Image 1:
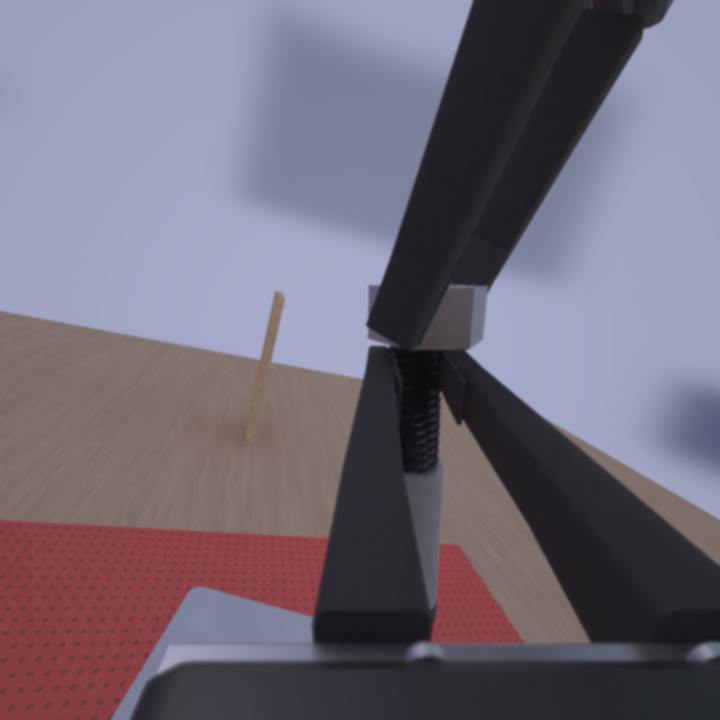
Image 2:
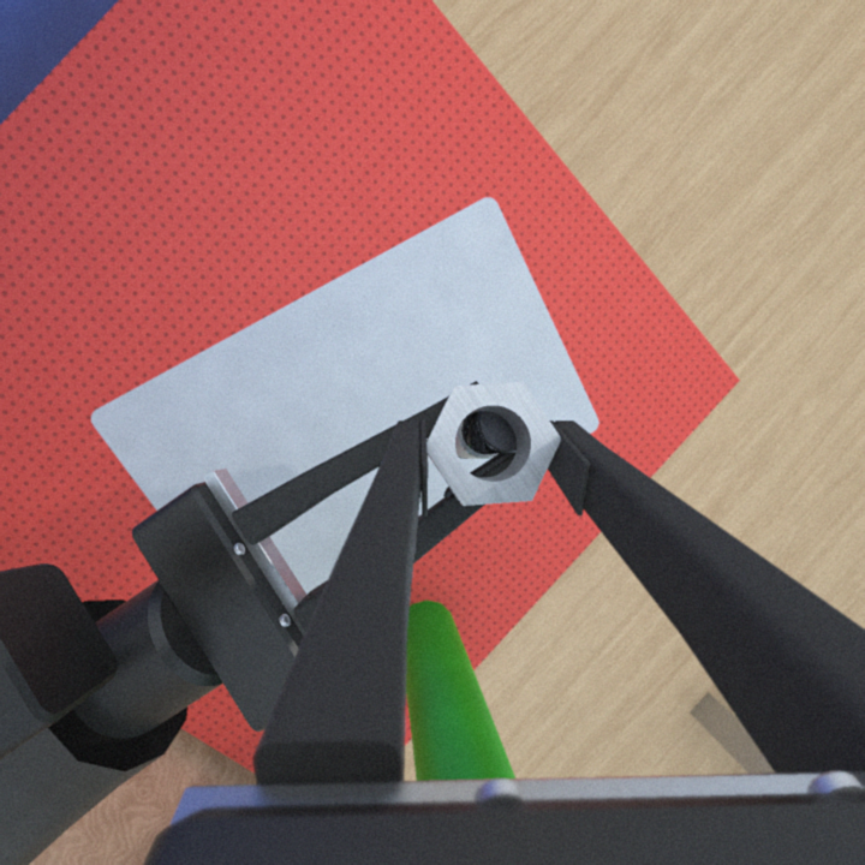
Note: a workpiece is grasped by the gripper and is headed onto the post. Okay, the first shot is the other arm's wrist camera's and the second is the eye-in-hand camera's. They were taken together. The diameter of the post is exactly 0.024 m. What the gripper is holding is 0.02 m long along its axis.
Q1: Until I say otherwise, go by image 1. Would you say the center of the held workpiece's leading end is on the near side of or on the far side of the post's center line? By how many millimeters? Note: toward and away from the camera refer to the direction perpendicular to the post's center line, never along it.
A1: 12.3 mm to the near side
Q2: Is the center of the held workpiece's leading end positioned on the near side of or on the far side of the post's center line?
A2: near side
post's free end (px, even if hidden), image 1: (416, 335)
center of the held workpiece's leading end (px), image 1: (425, 339)
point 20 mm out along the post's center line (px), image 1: (417, 287)
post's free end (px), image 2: (509, 421)
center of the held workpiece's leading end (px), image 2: (483, 444)
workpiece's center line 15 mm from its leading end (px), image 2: (490, 443)
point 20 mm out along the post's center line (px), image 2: (522, 416)
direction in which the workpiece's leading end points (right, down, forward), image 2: [-0.02, 0.06, 1.00]
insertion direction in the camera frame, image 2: [-0.03, 0.07, 1.00]
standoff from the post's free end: 0.5 mm
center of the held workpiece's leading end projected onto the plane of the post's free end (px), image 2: (483, 444)
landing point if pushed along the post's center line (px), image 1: (425, 340)
